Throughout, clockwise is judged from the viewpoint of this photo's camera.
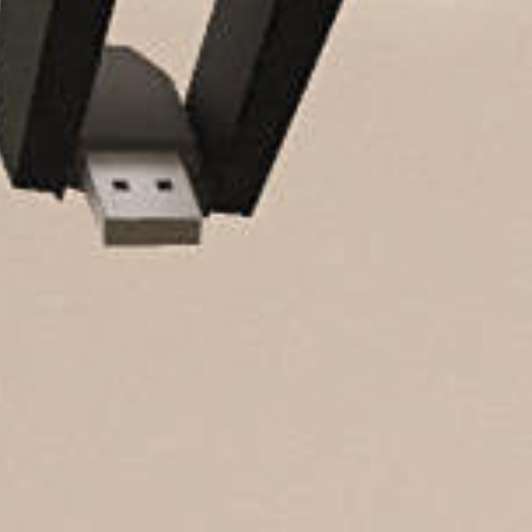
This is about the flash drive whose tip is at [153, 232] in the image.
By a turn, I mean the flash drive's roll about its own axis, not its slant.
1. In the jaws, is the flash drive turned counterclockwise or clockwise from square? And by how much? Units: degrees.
11.4 deg counterclockwise

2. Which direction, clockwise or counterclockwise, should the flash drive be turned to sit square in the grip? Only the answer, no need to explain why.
clockwise
